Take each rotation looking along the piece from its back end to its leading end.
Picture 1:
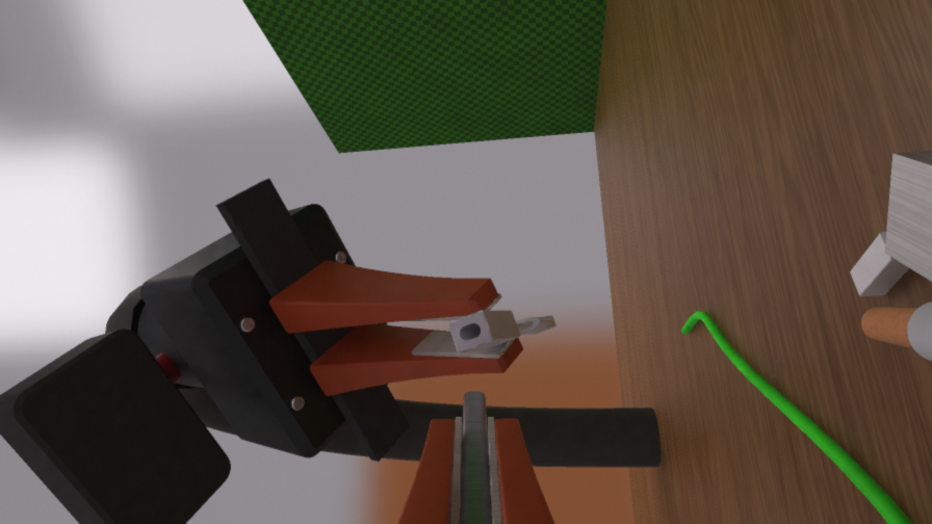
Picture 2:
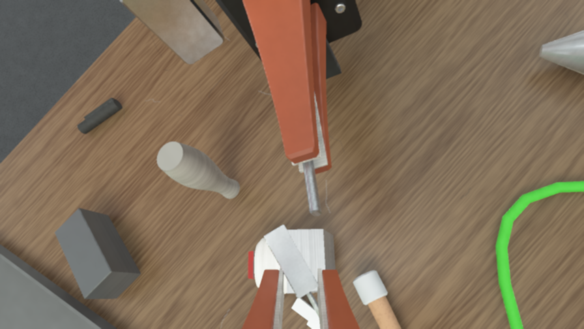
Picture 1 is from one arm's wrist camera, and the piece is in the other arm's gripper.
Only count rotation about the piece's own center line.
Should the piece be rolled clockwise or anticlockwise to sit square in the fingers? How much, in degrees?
anticlockwise, 5°
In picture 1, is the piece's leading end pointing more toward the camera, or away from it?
toward
